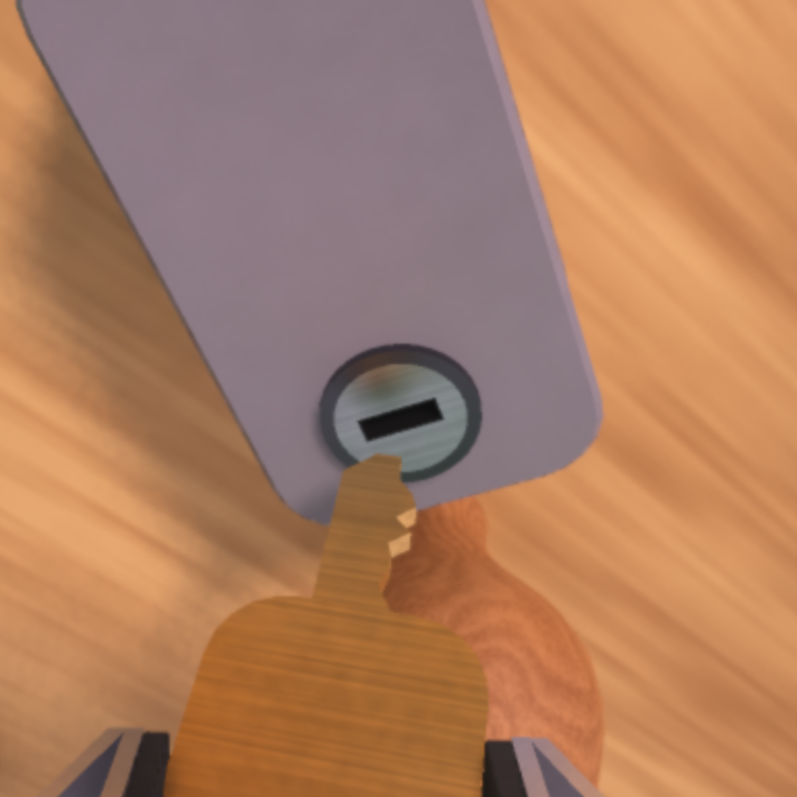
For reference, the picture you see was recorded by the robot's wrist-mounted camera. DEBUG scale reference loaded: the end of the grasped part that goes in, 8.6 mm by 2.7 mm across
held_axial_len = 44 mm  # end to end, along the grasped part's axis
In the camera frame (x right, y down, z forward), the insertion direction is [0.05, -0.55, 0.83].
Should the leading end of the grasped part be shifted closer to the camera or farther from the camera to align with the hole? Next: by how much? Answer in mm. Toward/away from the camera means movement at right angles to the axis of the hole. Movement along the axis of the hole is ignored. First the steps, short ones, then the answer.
Tip at (389, 463), hole at (400, 419)
Gap along the axis ≈ 7.3 mm
Pushed straight in, it lands at (388, 423)
Its miss has a component of 2.9 px farther from the camera
Scale that way ≈ 7.37 px/mm
Offset = 2.9 / 7.37 = 0.4 mm
=> closer, 0.4 mm

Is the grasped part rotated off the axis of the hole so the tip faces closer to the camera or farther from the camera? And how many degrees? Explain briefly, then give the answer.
Tip at (389, 463)
30 mm back along its center line: (334, 730)
If it were straight, that would be at (393, 695)
The difference has a component of 44.8 px farther from the camera
At about 7.99 px/mm, that's 44.8 / 7.99 = 5.6 mm
Its tail end leans asin(5.6 / 30) = 11° that way, so its tip points closer to the camera
=> closer, 11 degrees

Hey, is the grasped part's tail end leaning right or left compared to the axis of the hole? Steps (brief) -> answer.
Tip at (389, 463)
30 mm back along its center line: (334, 730)
If it were straight, that would be at (393, 695)
The difference has a component of 62.5 px left
At about 12.22 px/mm, that's 62.5 / 12.22 = 5.1 mm
Its tail end leans asin(5.1 / 30) = 10° that way, so its tip points right
=> left

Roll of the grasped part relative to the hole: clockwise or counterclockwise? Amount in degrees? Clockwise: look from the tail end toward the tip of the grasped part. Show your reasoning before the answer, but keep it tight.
Across its tip, its midline runs from (376, 461) to (401, 465)
Matched to the hole, that would run from (377, 465) to (400, 462)
So it's rolled about 22° clockwise
=> clockwise, 22 degrees

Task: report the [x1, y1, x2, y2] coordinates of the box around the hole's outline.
[356, 396, 444, 441]

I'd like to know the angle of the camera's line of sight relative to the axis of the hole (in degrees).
36 degrees

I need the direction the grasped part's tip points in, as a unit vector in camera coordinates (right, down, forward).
[0.21, -0.70, 0.69]

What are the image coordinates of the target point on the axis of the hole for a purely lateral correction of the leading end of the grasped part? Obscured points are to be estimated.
(401, 460)
